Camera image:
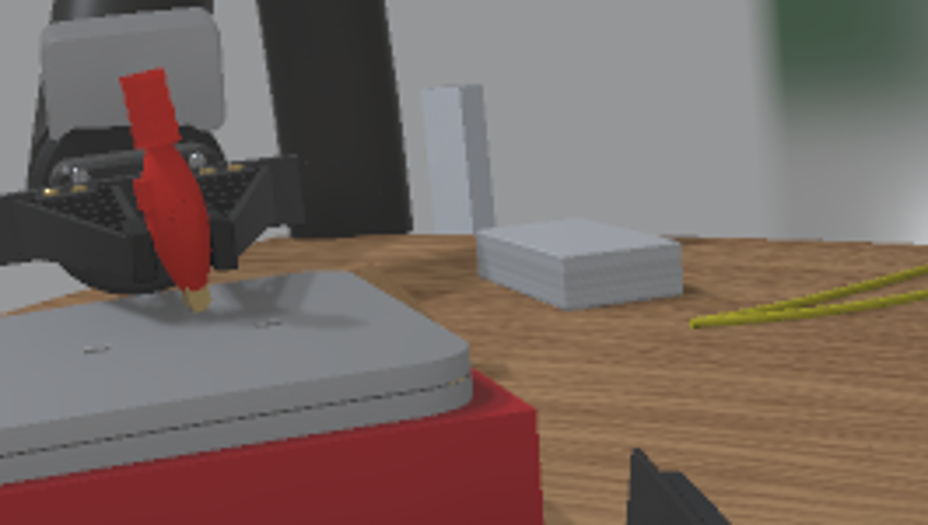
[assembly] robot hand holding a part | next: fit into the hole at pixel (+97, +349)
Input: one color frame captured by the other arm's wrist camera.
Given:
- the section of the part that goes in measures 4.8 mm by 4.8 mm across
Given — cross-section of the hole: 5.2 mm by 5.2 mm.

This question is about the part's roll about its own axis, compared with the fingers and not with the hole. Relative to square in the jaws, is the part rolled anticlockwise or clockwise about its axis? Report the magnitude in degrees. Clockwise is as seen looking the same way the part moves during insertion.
Unclear from this view: probably between 12.0° clockwise and 61.0° anticlockwise. A closer look or another angle would help.
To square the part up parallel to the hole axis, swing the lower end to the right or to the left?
left
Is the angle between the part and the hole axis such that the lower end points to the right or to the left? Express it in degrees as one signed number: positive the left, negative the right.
-6.4
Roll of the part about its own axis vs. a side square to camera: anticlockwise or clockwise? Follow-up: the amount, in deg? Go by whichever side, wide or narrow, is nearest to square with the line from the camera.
Unclear from this view: probably between 9.0° clockwise and 64.0° anticlockwise. A closer look or another angle would help.
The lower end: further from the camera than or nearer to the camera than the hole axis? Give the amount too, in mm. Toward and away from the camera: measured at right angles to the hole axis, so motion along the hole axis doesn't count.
Can't tell exactly from this view: somewhere between 13 mm further and 28 mm further. I'd look again from closer, or from another side.
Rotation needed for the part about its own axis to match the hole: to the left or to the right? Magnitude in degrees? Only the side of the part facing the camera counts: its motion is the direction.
Unclear from this view: somewhere between 63.0° left and 10.0° right. I'd look again from closer, or from another side.
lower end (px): [199, 310]
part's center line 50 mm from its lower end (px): [143, 82]
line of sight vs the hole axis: 79.4°
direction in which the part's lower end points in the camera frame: [0.23, 0.92, 0.31]
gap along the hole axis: 1 mm
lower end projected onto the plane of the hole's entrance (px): [200, 316]
